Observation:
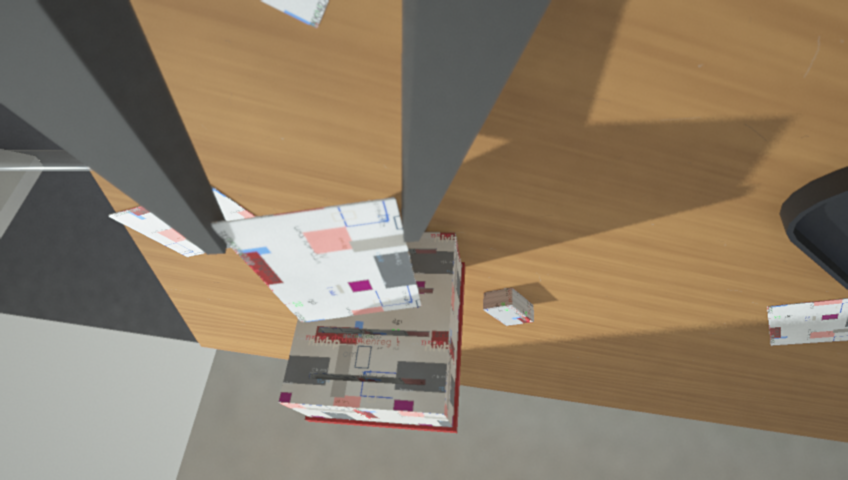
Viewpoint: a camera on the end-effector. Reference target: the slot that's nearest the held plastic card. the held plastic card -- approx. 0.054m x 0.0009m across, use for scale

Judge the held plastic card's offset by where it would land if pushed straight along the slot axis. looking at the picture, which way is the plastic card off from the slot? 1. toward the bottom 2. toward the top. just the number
2
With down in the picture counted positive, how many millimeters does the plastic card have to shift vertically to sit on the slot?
1 mm
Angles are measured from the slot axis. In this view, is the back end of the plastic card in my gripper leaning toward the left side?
No
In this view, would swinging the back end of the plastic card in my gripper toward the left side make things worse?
No
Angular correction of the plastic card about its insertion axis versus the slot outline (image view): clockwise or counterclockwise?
clockwise
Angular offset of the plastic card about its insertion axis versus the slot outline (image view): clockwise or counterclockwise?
counterclockwise
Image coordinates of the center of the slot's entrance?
(372, 331)
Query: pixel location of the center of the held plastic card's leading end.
(361, 313)
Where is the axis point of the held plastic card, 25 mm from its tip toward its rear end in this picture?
(349, 292)
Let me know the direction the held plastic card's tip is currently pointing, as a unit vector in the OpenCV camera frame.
[0.08, 0.50, 0.86]
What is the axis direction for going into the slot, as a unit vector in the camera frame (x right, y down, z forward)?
[0.15, 0.50, 0.85]
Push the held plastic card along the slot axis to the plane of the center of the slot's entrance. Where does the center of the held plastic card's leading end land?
(373, 328)
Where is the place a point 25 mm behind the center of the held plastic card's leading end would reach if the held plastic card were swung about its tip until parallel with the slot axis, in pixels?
(345, 291)
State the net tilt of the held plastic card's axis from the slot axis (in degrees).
3.8
